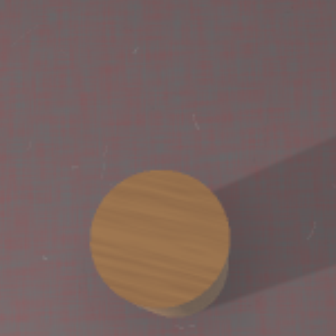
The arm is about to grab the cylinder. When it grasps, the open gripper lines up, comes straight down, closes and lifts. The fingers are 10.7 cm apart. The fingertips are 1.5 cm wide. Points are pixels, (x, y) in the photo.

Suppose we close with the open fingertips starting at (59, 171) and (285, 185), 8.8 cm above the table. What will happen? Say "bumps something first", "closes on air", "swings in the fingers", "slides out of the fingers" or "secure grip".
slides out of the fingers
